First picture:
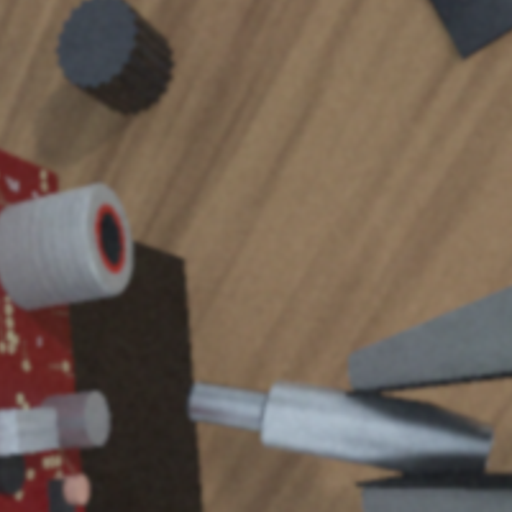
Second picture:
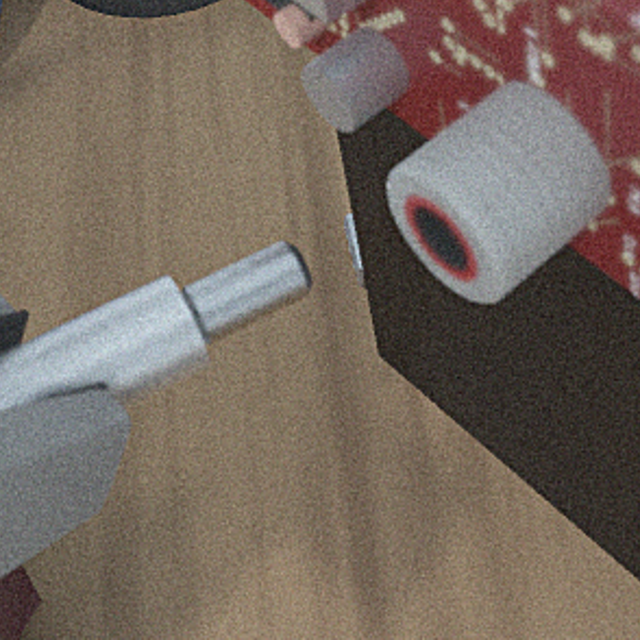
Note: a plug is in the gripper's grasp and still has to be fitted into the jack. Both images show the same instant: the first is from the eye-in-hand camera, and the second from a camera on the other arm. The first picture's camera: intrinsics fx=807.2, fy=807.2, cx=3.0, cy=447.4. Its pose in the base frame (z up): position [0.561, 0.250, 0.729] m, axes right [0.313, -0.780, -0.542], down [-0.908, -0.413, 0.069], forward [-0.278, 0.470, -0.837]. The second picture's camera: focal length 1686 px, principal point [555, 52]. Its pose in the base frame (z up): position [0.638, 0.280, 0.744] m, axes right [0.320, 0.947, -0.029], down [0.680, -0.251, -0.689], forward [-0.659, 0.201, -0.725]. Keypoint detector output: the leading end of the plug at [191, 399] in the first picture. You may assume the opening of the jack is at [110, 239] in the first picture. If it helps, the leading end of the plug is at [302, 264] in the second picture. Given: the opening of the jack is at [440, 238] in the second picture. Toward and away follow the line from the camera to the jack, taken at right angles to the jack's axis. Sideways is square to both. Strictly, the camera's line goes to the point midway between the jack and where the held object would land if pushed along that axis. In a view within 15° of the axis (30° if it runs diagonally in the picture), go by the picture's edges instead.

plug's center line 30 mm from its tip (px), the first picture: [438, 441]
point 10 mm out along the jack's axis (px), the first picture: [195, 221]
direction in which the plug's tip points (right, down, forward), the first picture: [-0.83, -0.19, 0.53]
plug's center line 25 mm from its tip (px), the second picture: [33, 396]
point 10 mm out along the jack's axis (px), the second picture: [340, 319]
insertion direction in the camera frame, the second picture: [0.69, -0.54, 0.48]
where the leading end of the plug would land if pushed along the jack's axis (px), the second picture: [312, 256]
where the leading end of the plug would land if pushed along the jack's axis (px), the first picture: [183, 400]
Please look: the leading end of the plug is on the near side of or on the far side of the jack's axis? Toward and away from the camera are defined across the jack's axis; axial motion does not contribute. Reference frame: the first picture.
far side
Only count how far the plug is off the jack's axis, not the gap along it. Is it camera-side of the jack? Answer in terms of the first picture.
No.
